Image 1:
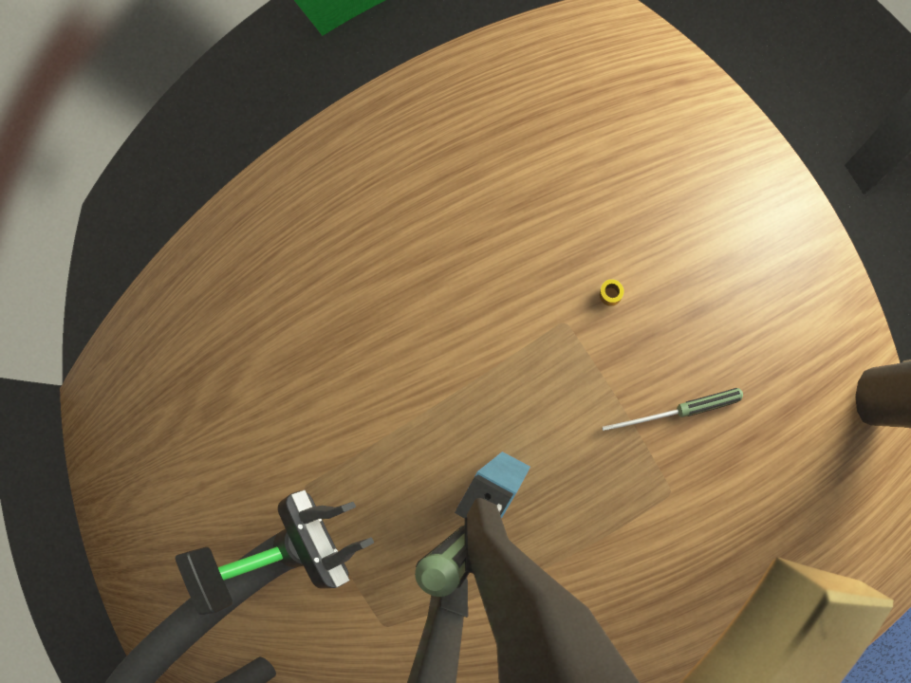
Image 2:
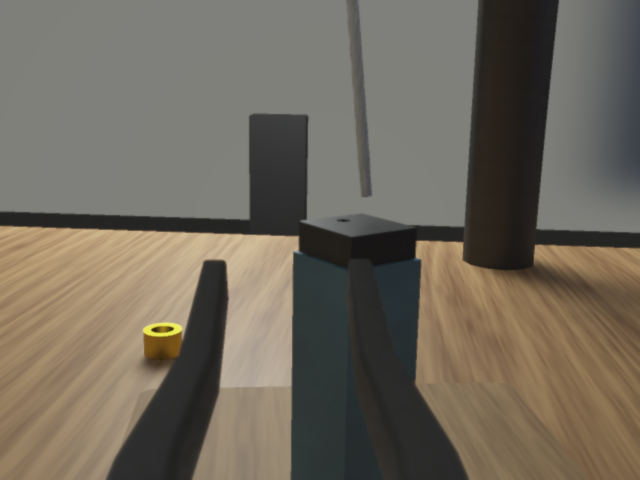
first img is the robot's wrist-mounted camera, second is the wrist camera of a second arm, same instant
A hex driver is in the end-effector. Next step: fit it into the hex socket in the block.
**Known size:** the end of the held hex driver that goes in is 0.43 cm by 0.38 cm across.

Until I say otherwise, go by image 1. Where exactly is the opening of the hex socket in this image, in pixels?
(487, 496)

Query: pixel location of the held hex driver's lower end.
(498, 506)

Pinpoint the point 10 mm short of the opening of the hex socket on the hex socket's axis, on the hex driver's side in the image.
(484, 500)

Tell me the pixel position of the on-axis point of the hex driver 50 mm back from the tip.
(487, 520)

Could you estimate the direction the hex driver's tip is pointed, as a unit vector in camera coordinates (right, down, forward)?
[0.23, 0.29, 0.93]

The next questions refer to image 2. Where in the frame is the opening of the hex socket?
(343, 220)

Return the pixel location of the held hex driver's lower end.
(366, 196)

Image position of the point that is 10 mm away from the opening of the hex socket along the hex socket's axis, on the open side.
(344, 192)

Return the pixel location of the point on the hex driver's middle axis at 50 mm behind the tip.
(356, 56)

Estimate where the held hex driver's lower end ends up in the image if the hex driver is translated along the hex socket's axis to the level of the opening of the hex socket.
(365, 217)

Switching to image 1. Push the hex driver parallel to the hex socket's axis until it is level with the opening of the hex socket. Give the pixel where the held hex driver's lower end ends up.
(500, 503)

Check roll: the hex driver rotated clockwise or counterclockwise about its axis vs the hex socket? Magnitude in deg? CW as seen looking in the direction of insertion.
Can't tell exactly from this view: probably between 20° clockwise and 17° counterclockwise. I'd look again from closer, or from another side.

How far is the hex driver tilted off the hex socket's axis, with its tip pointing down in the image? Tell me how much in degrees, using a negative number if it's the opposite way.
8

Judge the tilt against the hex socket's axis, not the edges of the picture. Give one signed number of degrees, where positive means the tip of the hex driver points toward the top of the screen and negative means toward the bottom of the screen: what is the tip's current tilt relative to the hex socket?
-8

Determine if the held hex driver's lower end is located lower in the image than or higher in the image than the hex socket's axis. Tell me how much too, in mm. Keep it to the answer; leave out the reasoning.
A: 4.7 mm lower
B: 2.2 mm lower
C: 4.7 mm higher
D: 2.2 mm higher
A

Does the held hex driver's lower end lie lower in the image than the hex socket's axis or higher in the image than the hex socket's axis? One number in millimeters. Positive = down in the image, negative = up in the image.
4.7

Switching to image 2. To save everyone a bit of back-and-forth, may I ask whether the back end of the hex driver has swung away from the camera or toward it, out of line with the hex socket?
Away

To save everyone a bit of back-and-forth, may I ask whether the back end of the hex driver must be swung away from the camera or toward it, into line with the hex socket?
Toward

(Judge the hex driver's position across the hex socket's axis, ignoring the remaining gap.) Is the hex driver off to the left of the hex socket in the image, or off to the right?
It's off to the right.

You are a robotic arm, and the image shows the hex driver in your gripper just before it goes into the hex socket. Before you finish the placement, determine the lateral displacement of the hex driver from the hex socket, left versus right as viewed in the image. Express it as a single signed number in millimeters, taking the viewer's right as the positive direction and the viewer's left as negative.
+8.0 mm
